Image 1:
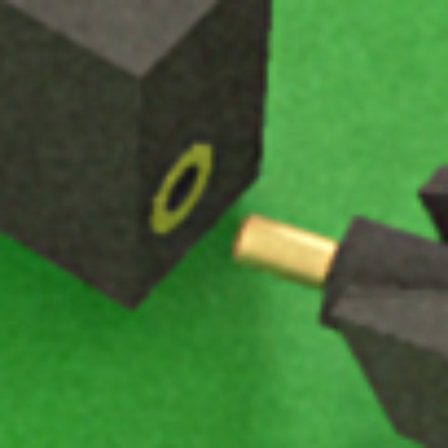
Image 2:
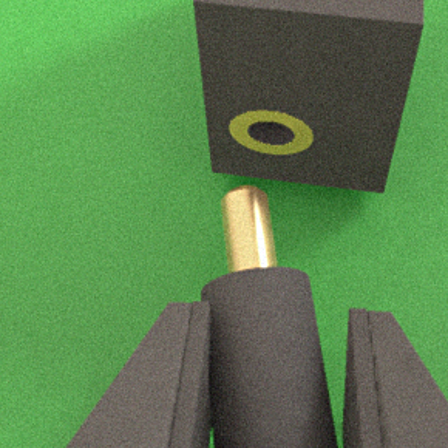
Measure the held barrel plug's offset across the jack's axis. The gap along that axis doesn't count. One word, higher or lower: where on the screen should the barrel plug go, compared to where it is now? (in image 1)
higher
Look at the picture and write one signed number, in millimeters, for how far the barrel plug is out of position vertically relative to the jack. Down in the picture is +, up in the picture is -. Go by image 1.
+1.3 mm
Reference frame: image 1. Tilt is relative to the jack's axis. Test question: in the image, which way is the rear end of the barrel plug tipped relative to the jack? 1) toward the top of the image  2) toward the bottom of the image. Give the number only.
1
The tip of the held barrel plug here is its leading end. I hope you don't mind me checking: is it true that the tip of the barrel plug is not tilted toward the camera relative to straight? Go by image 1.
No
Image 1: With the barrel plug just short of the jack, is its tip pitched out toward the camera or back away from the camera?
Out toward the camera
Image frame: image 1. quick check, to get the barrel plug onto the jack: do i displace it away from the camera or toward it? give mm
away from the camera, 2.0 mm
